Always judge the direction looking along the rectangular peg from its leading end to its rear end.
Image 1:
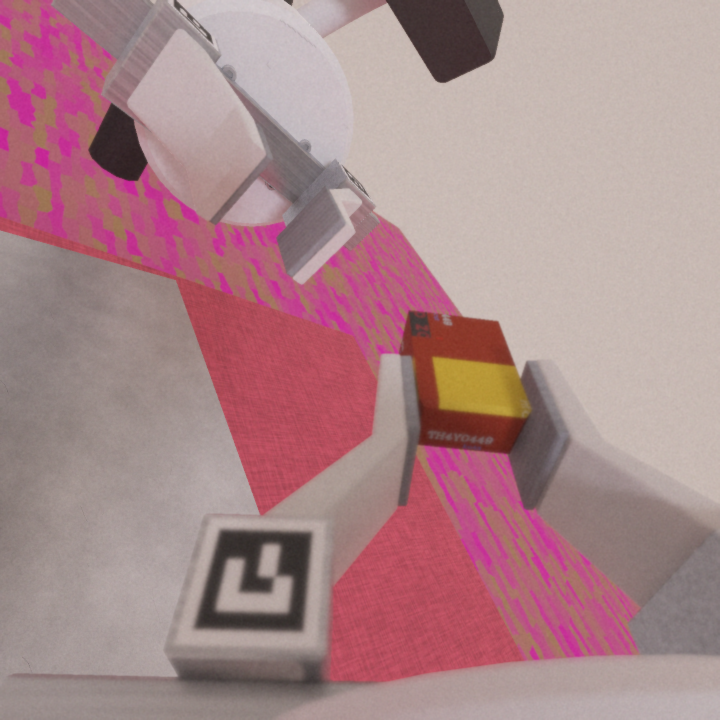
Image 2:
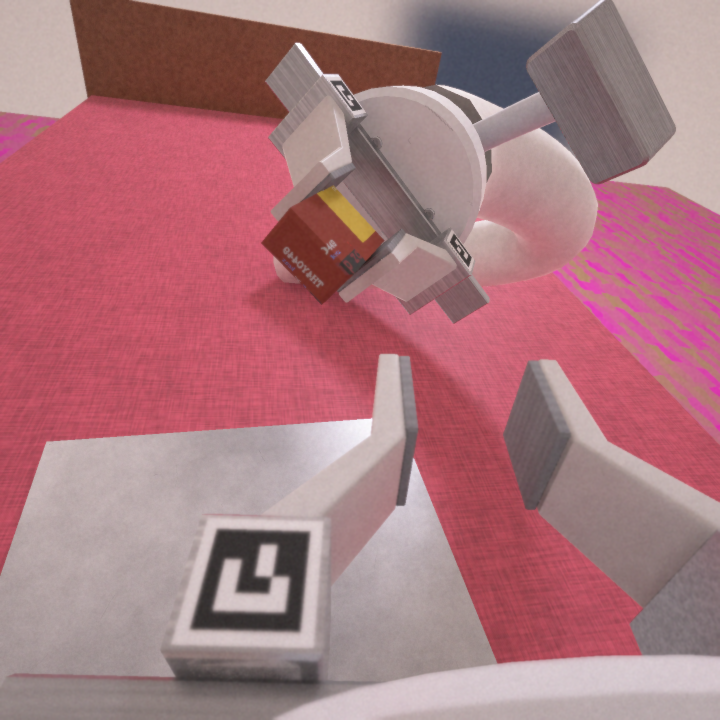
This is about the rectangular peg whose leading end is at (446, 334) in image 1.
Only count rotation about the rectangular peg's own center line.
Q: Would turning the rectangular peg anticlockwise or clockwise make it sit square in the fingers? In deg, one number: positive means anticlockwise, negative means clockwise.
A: -5
